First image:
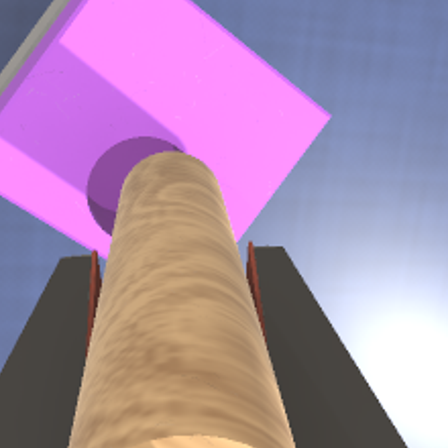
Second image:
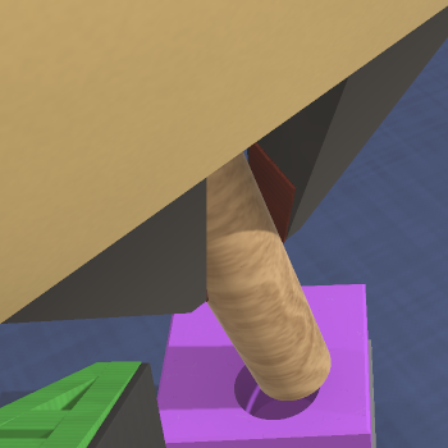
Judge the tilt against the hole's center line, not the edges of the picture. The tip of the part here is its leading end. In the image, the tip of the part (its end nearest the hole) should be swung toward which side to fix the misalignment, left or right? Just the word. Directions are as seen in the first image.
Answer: left

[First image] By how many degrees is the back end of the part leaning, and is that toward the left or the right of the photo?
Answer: 10.6°, toward the left.

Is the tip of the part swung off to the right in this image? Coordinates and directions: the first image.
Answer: Yes.

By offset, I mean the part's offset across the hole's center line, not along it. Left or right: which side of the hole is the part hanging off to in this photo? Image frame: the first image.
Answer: right

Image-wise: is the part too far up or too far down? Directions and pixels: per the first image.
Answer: Too far down
